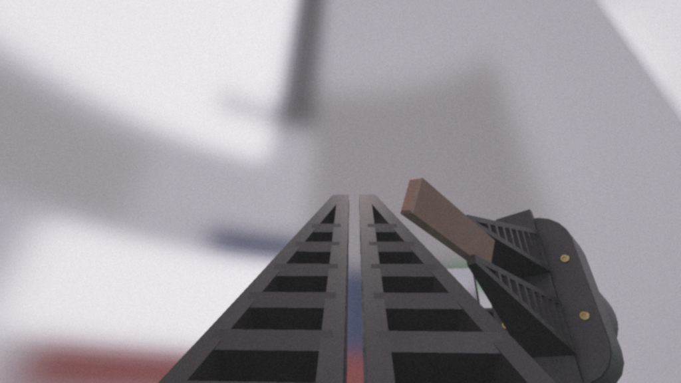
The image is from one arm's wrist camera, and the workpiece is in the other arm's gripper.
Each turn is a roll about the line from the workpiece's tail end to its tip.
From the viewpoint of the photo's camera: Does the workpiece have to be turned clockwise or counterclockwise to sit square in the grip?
Counterclockwise
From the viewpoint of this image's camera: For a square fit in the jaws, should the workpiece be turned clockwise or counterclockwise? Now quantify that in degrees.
20° counterclockwise
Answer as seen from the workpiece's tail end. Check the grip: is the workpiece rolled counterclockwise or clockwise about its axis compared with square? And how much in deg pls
20° counterclockwise
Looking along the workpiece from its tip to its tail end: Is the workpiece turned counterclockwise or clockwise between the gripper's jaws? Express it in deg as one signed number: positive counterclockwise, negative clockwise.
-20
